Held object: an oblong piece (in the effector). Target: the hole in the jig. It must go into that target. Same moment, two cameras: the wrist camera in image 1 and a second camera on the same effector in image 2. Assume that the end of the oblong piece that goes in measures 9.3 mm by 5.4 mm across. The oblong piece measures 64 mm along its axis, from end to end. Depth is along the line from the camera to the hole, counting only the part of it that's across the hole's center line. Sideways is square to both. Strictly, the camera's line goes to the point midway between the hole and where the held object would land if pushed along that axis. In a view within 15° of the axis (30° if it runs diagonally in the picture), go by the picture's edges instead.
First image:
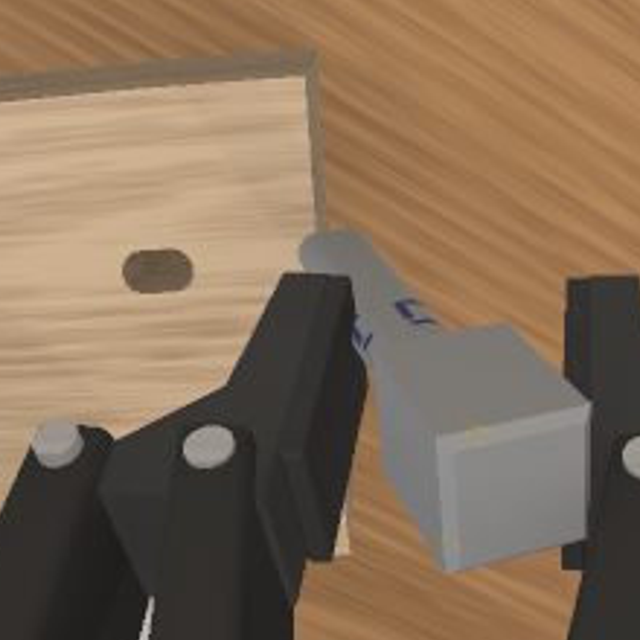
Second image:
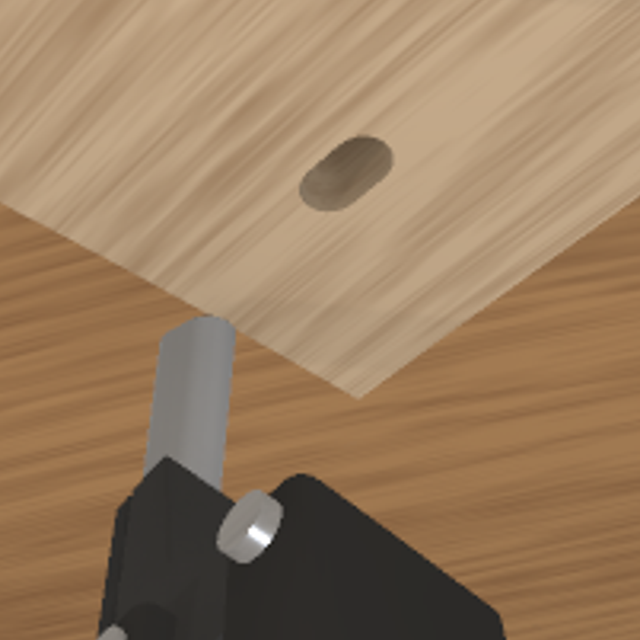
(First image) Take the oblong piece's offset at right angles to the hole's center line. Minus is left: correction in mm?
-21 mm

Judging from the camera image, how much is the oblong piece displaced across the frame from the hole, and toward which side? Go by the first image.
21 mm toward the right

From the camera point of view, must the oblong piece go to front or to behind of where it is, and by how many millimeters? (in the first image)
To behind, 12 mm

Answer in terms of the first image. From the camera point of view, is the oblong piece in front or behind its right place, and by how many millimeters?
In front, 12 mm

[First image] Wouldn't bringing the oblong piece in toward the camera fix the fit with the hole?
No

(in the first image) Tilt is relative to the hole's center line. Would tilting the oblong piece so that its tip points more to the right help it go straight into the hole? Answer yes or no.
yes

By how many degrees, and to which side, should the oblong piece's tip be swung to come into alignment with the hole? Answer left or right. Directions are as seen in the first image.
14 degrees, right

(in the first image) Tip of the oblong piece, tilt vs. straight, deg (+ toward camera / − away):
-7°

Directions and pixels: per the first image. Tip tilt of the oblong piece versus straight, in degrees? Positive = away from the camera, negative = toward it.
+7°

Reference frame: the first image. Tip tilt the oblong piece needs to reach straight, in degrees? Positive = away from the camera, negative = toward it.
-7°
